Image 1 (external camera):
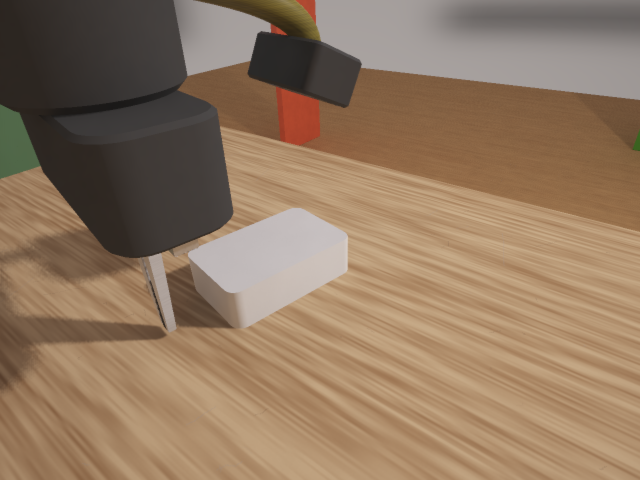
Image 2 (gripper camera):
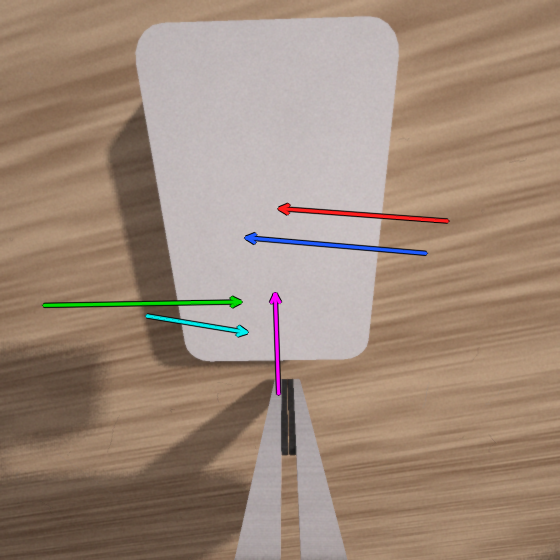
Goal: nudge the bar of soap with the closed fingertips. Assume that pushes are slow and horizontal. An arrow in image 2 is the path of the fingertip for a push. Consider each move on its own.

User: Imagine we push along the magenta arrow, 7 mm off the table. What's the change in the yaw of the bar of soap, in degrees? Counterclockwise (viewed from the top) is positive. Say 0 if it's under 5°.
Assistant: 0

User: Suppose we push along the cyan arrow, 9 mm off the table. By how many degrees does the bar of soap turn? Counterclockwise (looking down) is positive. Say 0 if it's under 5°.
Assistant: 20
